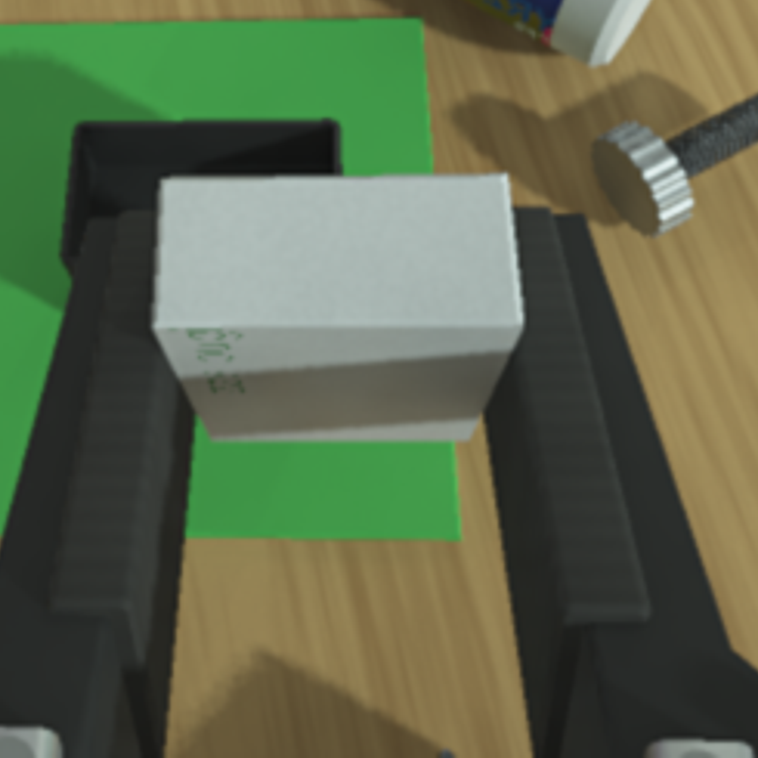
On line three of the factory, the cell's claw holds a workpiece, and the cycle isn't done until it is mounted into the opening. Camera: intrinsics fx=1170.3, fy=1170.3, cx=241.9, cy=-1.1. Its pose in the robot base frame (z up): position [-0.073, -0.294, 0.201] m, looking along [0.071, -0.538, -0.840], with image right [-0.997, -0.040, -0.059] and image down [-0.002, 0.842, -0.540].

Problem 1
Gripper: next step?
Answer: Move the workpiece 0.015 m left and 0.033 m away from the camera. Then guide it straight in.
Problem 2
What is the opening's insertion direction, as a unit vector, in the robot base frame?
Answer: [0.00, 0.00, -1.00]
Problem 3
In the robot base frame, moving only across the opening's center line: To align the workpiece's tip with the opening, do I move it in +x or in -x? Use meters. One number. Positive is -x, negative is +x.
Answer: -0.020
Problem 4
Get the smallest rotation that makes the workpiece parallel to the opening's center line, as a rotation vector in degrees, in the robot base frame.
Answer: [2, -1, 0]
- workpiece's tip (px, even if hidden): (337, 384)
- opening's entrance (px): (203, 188)
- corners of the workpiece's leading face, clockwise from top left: (218, 334), (455, 333), (463, 438), (215, 437)
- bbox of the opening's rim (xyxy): [67, 124, 336, 256]
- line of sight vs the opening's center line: 24°
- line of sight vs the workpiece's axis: 13°
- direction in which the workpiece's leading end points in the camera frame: [0.08, 0.51, 0.86]
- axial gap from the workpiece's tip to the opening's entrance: 0.007 m
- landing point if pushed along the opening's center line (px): (336, 398)
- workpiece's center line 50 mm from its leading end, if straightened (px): (342, 245)
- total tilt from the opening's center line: 2°
